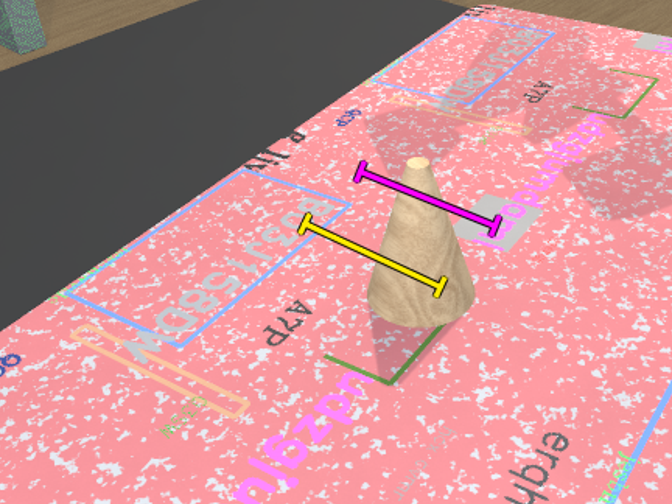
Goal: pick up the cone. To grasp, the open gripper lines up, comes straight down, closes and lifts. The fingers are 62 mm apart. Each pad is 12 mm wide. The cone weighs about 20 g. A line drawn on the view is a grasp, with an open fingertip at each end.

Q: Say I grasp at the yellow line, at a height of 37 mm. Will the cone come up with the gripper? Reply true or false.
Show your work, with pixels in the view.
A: Open fingertips: (304, 223) and (440, 287)
Way in: clear.
Between the pads: nothing. They close 13 mm to the side of it.
Answer: false
